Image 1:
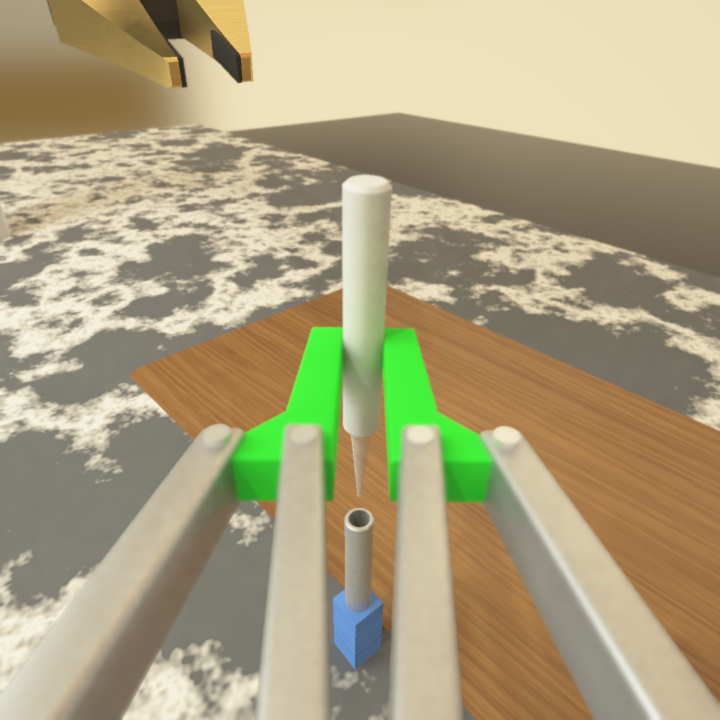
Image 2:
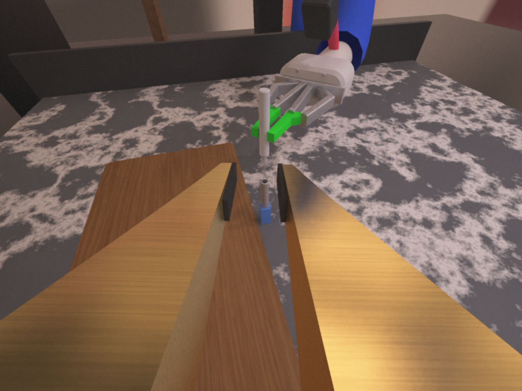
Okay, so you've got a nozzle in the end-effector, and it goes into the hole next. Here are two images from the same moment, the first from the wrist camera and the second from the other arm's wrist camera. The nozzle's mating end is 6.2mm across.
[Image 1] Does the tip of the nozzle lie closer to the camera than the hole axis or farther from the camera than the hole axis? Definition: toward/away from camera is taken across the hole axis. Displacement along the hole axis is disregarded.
Farther
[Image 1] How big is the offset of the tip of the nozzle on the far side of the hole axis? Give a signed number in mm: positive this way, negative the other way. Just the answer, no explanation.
0.7
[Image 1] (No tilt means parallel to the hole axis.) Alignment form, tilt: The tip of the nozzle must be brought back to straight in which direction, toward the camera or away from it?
The tip must be brought back 2° toward the camera.
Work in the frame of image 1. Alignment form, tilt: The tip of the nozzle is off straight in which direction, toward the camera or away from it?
The tip is off straight by 2° away from the camera.
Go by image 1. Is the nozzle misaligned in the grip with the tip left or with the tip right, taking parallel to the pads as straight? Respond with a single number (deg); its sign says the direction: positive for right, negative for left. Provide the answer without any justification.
-1
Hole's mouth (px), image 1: (359, 518)
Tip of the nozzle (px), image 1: (359, 495)
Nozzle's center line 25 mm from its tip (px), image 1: (361, 437)
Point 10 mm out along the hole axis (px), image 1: (359, 497)
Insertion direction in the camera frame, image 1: [-0.02, 0.84, 0.55]
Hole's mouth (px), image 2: (264, 181)
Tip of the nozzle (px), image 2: (264, 175)
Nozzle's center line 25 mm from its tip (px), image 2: (264, 157)
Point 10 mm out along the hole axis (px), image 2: (264, 175)
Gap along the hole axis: 10.0 mm
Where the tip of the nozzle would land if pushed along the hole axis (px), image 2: (264, 181)
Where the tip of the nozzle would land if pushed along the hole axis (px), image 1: (359, 516)
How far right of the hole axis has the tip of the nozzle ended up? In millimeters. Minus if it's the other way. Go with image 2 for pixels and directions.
-0.3
